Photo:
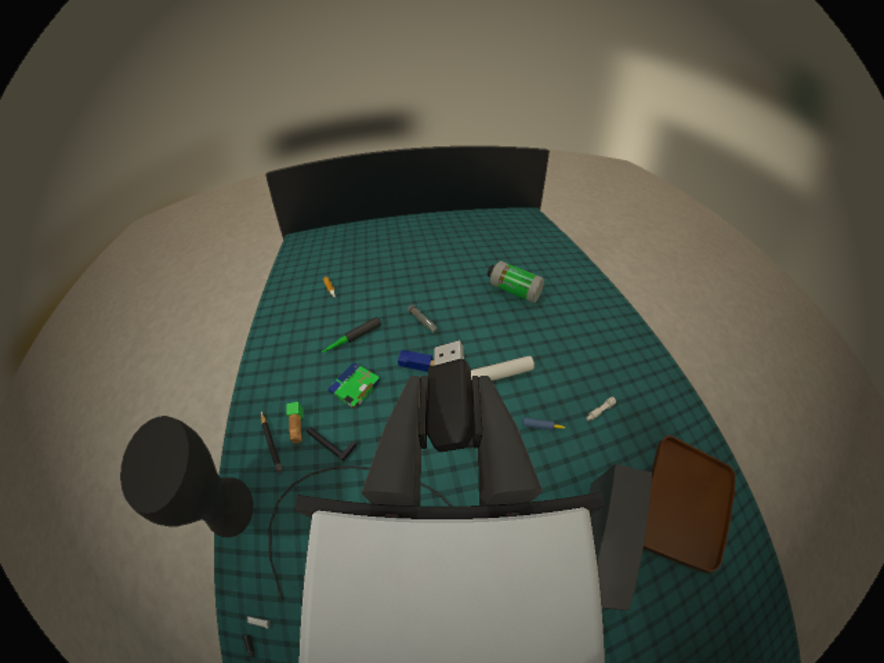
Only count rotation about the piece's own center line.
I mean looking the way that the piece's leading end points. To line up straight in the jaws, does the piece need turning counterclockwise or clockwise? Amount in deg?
clockwise, 23.5 deg
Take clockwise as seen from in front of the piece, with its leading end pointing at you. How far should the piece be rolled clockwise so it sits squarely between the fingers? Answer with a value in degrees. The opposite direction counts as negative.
-23.5
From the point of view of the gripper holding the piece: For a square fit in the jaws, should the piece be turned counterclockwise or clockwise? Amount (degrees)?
clockwise, 23.5 deg
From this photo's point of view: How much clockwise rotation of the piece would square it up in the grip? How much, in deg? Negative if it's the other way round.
23.5
